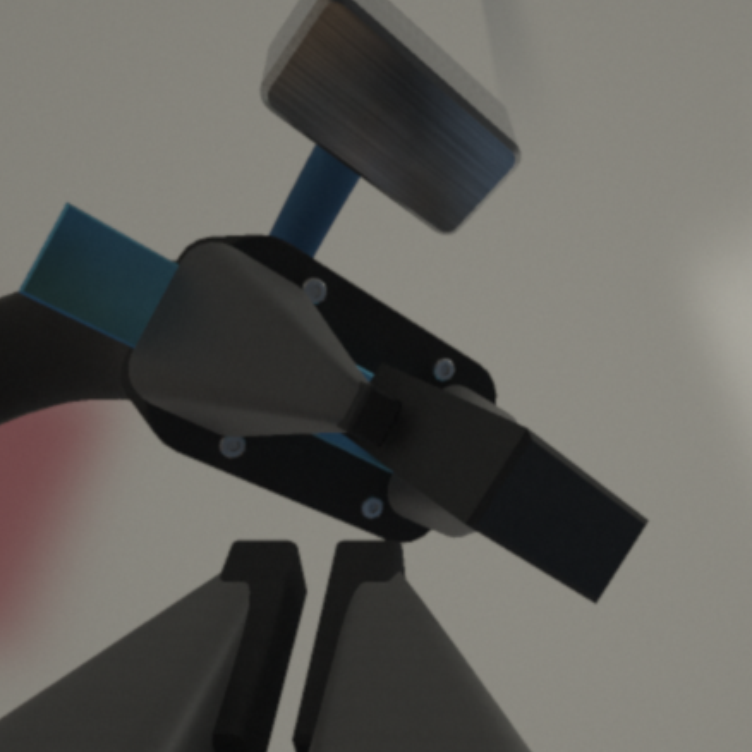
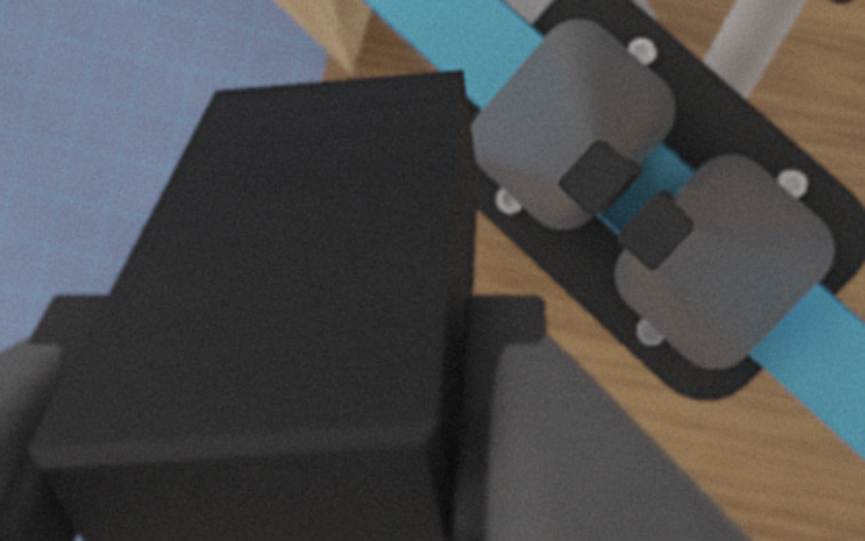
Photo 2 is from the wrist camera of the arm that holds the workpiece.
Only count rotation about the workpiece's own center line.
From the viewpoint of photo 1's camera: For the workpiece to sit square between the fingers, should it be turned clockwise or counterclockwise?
counterclockwise
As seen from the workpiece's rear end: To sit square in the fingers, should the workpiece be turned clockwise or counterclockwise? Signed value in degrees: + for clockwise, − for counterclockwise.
5
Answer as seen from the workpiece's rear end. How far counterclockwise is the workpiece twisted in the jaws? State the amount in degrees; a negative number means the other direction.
5
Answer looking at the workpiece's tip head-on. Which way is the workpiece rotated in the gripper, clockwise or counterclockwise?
clockwise
